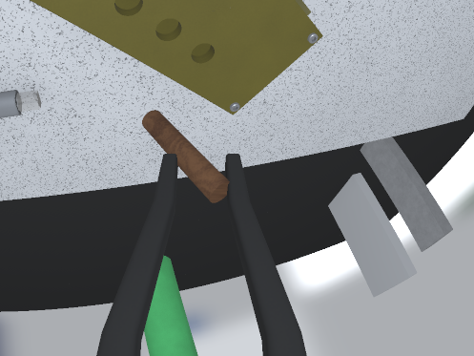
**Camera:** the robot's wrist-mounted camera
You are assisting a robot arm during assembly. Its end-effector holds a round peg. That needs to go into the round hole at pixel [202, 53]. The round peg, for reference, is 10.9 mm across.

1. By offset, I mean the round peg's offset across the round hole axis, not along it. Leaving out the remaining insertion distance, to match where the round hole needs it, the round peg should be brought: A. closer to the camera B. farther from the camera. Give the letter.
A
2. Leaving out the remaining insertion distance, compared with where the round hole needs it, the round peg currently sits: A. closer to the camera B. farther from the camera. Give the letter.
B
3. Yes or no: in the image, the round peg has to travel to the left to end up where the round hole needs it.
No
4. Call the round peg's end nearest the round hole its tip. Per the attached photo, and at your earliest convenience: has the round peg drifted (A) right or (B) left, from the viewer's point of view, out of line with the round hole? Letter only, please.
B
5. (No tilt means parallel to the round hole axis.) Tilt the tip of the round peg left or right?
Right
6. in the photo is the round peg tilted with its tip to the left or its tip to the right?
left
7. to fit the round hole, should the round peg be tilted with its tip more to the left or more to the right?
right
